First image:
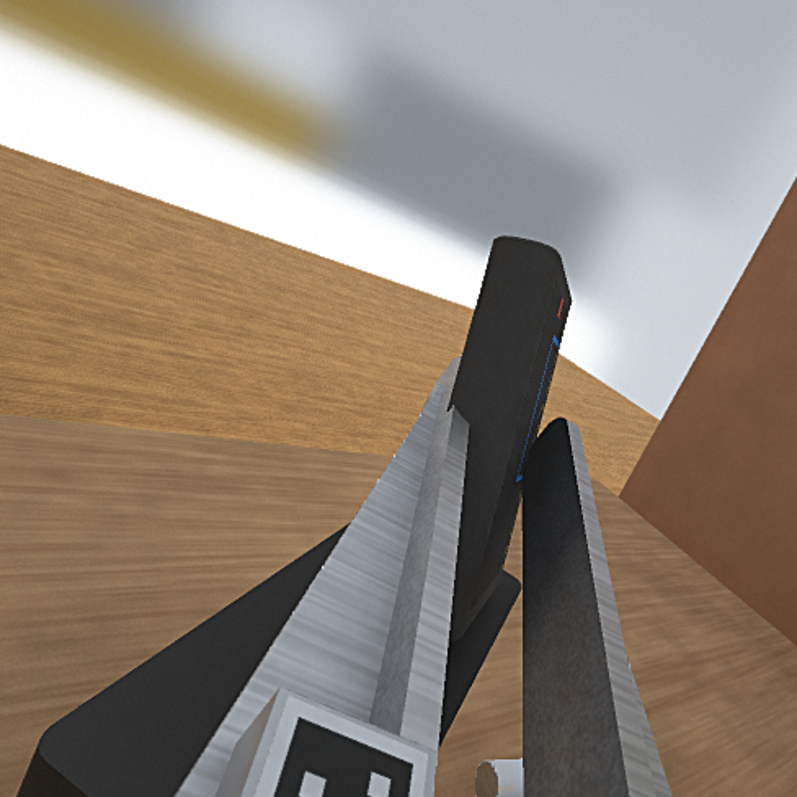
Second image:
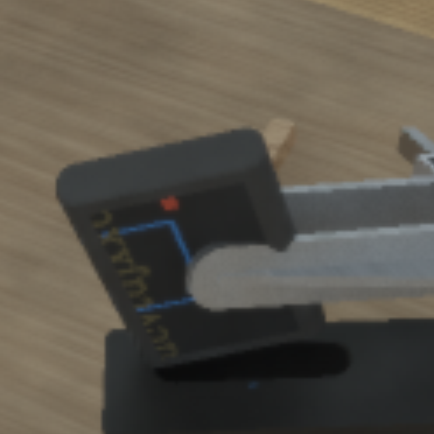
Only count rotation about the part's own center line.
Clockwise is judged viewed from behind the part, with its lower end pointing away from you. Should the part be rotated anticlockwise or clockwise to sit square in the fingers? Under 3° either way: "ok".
anticlockwise
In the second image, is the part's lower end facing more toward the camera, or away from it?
away
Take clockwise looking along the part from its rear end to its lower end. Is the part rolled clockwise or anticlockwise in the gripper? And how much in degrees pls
clockwise, 26°
